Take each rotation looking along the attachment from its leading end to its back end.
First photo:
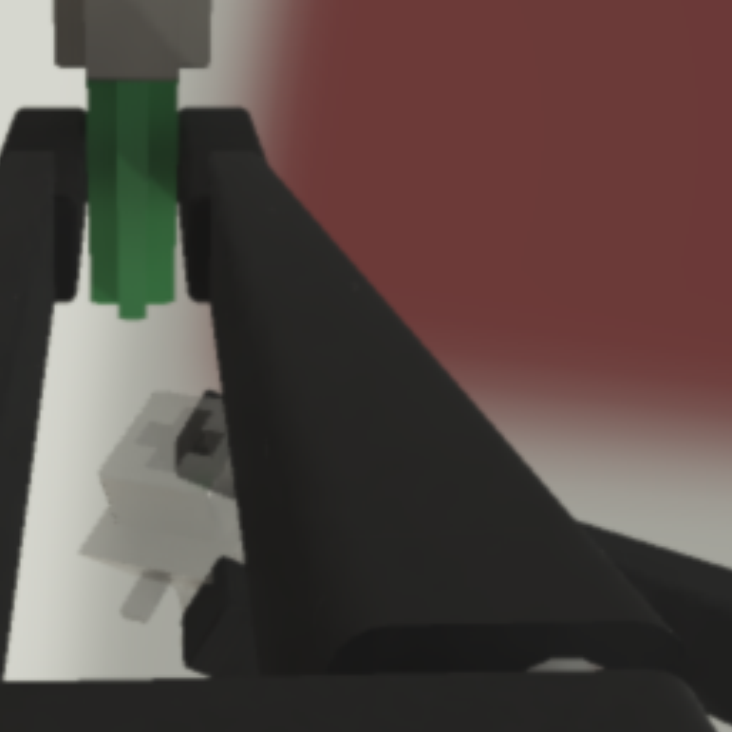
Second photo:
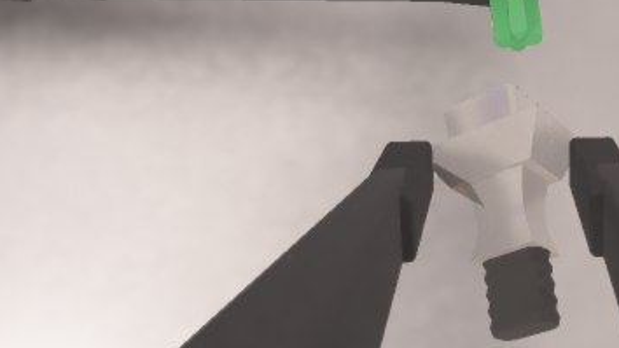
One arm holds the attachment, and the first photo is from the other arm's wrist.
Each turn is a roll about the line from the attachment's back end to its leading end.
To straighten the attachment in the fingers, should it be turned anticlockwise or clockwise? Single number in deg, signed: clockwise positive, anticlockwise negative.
-30
